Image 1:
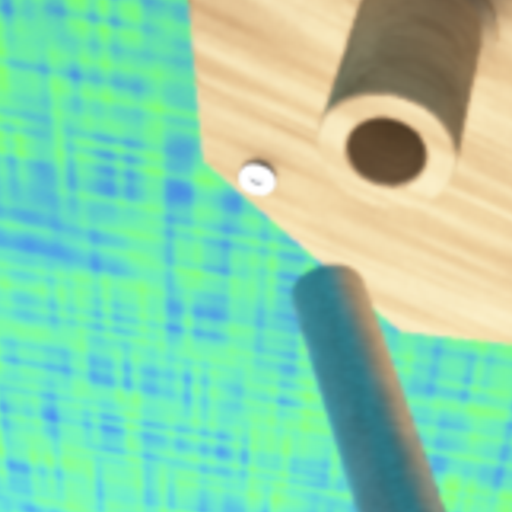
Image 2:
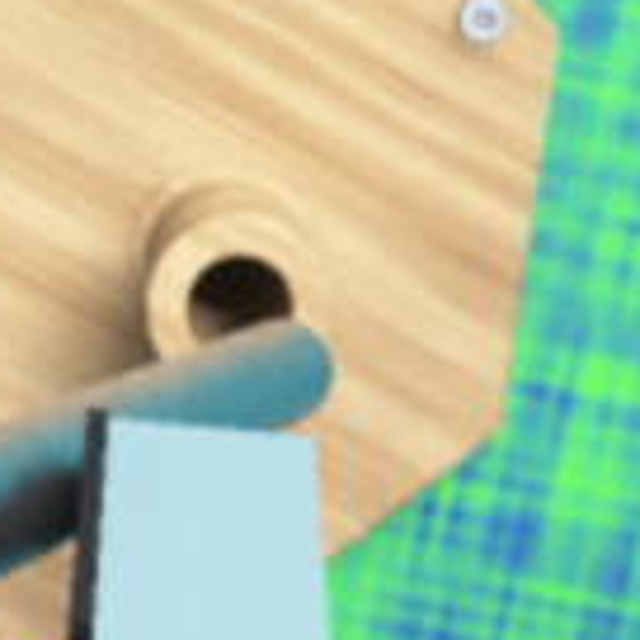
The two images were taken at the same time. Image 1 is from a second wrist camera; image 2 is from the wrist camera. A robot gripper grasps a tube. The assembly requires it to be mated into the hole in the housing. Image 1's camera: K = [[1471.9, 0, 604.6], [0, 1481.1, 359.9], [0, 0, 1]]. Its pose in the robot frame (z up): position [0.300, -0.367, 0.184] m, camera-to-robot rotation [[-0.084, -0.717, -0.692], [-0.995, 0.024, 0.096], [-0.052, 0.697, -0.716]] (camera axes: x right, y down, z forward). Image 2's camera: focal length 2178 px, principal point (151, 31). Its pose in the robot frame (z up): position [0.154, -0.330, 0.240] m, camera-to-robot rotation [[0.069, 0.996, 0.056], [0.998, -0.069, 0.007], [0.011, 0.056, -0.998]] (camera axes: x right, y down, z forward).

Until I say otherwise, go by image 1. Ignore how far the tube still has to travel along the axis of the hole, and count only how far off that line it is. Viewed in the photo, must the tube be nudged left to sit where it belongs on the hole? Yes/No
No
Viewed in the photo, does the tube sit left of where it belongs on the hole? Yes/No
Yes
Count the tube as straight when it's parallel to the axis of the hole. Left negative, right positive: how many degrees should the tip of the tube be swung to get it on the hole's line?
22.6°
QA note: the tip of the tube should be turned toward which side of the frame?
Right
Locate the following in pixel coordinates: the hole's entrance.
(386, 152)
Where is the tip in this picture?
(327, 292)
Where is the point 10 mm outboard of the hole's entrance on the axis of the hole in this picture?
(373, 202)
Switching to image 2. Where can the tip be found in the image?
(284, 370)
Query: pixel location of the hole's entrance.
(239, 310)
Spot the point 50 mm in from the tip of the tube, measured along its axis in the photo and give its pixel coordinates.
(25, 486)
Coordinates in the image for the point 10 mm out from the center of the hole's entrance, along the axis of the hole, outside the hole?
(244, 330)
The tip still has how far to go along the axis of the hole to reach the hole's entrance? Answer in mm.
26.6 mm
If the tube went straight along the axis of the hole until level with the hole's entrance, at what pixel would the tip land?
(264, 311)
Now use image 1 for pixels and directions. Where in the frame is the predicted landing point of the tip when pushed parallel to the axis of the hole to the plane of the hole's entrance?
(367, 151)
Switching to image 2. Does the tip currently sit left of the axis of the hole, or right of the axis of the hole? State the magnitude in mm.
Right, 2.5 mm
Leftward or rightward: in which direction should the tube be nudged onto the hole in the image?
Leftward
